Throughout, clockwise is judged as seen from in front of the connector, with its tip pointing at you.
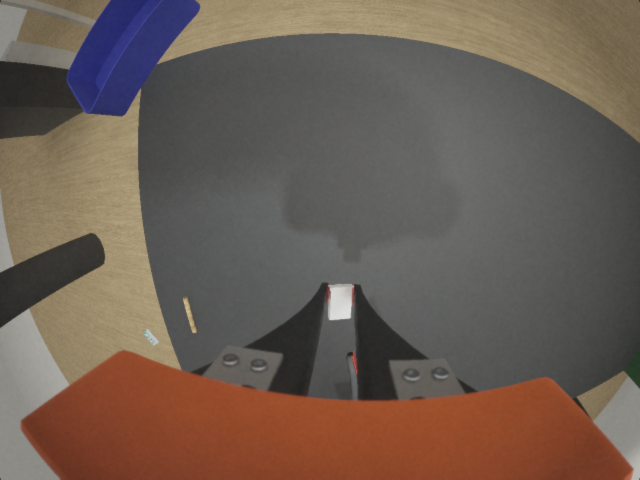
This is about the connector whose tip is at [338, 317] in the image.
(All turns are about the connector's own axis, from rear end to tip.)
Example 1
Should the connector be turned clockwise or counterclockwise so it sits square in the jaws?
counterclockwise
